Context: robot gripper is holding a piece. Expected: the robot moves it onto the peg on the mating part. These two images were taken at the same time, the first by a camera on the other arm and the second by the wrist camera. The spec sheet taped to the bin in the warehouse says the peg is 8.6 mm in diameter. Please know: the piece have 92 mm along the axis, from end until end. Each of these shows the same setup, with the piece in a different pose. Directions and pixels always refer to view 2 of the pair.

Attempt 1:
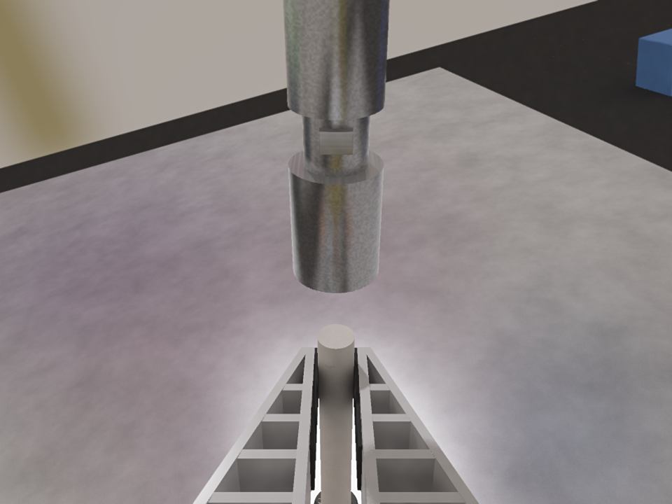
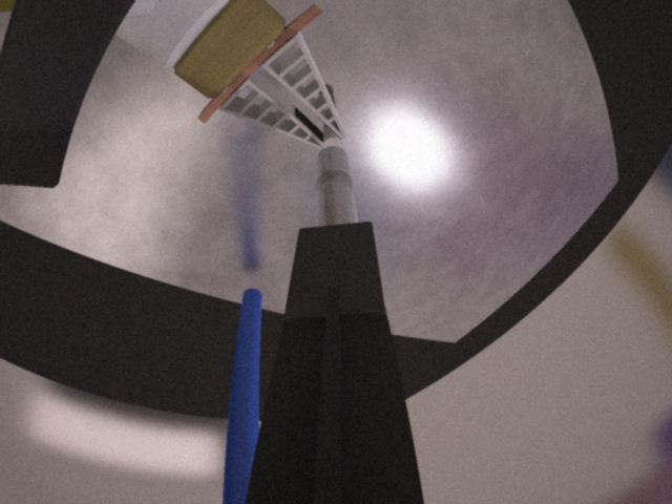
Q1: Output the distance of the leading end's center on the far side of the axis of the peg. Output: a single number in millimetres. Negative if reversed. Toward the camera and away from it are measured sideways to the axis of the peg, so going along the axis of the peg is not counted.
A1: -0.1

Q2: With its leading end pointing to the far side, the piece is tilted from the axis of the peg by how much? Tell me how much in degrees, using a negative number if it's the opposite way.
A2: 0.3

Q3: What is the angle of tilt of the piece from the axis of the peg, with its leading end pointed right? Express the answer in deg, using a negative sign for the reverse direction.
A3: 0.4

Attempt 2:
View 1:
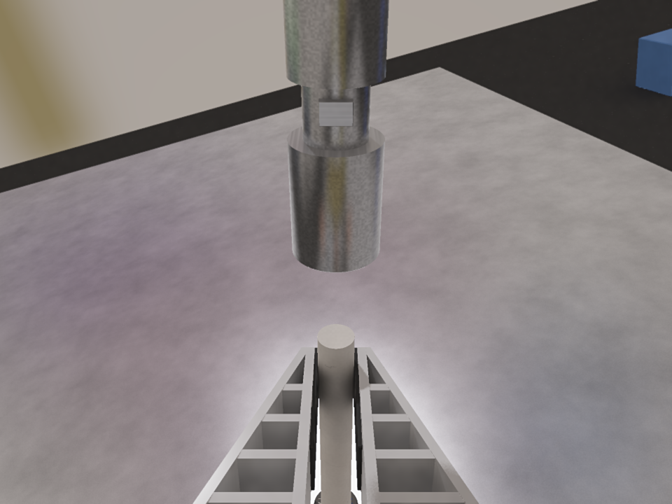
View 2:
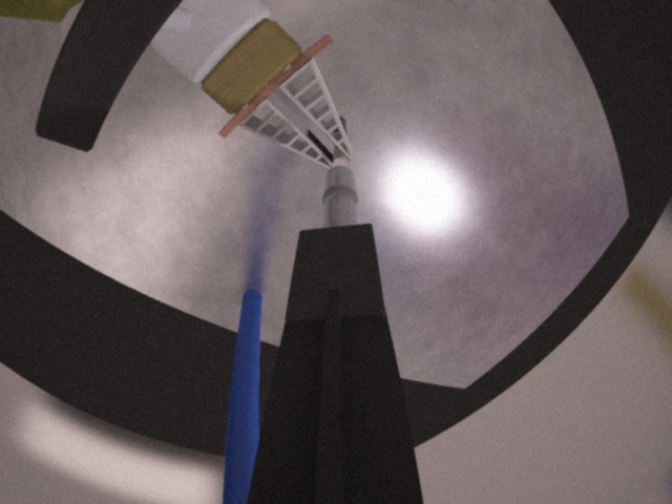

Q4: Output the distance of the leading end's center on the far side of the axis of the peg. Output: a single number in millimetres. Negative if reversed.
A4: 0.0

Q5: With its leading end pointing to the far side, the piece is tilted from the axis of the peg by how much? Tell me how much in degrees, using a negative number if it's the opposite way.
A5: 0.0

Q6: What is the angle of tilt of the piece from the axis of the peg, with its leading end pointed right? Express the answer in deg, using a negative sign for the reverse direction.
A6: 0.0

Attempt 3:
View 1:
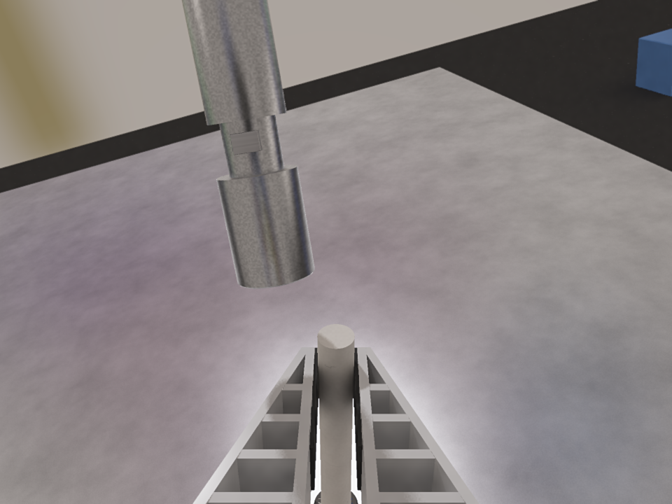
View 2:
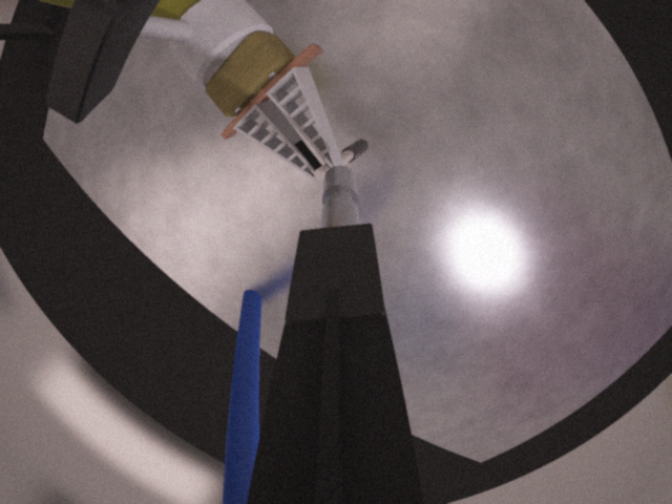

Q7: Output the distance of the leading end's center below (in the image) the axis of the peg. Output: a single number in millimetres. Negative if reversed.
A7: -1.6

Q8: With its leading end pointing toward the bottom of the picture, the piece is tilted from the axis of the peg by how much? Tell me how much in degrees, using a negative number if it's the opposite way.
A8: -8.6

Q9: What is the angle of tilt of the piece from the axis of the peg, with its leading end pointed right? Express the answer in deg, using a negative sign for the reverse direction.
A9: -17.6

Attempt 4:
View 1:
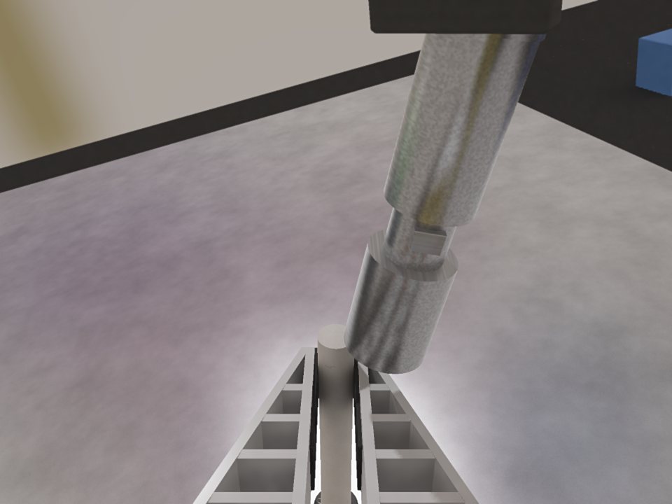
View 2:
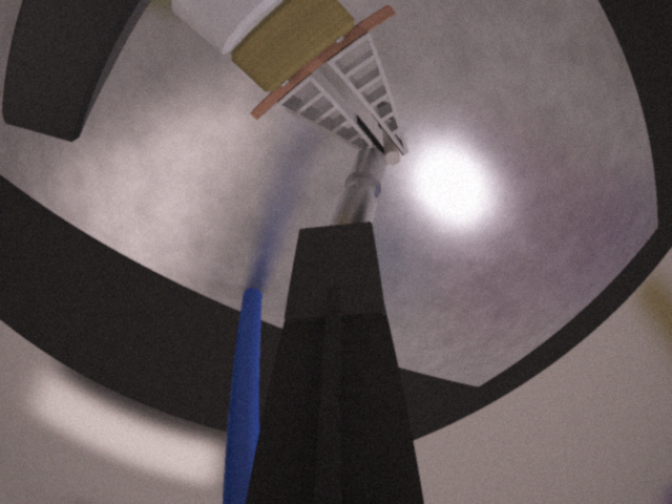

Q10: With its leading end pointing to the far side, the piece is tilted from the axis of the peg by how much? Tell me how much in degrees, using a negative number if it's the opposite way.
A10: -4.6

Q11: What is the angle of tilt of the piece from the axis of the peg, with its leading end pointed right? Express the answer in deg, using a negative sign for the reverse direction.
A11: 9.8

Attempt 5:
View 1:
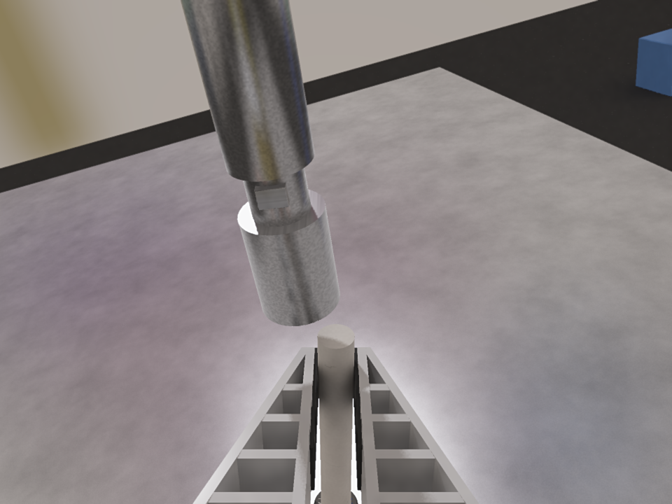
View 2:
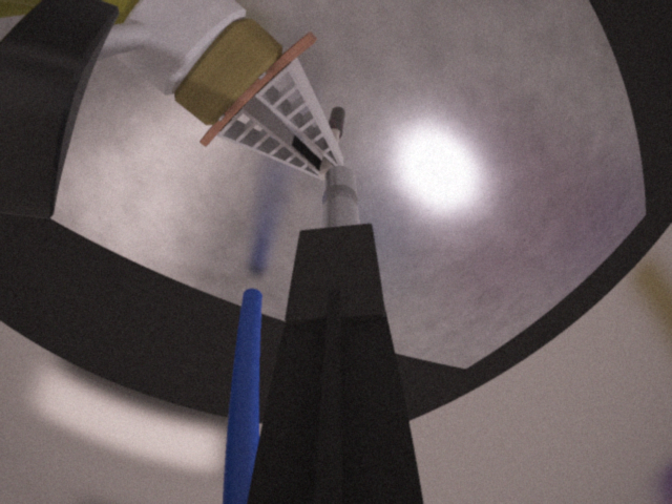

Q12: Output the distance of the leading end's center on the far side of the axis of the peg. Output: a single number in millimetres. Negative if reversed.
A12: -3.0

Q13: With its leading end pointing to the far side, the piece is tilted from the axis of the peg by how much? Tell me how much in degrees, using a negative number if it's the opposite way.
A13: 7.8

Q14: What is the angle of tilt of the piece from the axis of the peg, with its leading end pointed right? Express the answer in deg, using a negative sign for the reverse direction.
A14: -2.6
